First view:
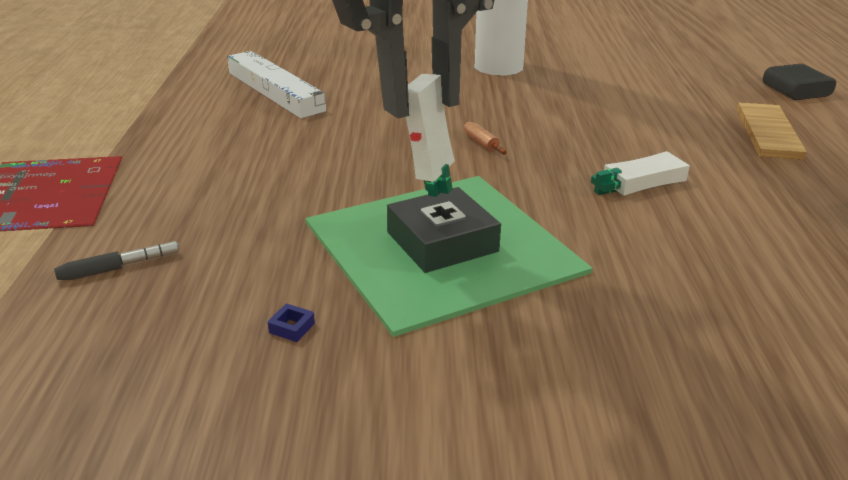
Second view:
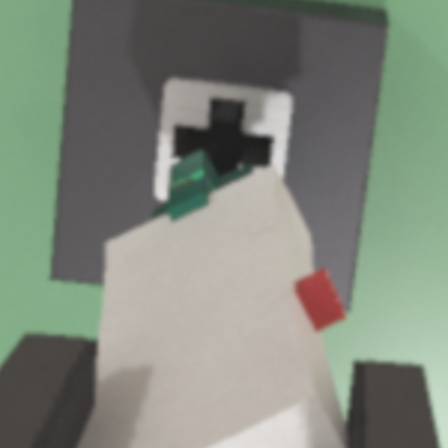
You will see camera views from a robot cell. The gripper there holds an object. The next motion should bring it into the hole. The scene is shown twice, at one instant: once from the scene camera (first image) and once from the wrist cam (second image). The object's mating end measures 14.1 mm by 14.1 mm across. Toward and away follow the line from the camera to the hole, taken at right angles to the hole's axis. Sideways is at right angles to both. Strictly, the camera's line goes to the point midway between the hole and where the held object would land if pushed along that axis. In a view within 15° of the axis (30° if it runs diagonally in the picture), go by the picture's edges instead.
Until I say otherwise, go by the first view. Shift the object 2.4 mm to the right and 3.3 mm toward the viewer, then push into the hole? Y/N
No. Tilt the object's back end 10° to the right, pivoting on its tip. Turn it 31° clockwise, as seen from its back end. Then make that move, and push it straight in.
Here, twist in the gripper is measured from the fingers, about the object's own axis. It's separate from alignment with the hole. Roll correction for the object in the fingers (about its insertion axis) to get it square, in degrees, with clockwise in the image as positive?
30°
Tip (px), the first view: [439, 190]
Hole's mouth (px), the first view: [443, 212]
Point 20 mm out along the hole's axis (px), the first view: [443, 179]
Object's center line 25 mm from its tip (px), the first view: [431, 148]
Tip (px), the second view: [210, 199]
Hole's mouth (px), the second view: [222, 146]
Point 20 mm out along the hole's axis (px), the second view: [200, 189]
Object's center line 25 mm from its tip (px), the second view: [211, 289]
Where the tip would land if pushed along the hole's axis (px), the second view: [222, 174]
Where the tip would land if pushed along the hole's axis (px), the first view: [438, 209]
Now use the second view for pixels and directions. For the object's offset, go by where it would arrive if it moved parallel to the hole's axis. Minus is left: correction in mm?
-1.8 mm
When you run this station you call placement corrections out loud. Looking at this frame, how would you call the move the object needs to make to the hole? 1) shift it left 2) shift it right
1
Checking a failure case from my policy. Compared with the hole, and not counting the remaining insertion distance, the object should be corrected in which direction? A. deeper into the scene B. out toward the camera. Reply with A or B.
B
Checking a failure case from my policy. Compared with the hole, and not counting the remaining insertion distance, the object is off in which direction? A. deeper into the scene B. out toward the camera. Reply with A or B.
A
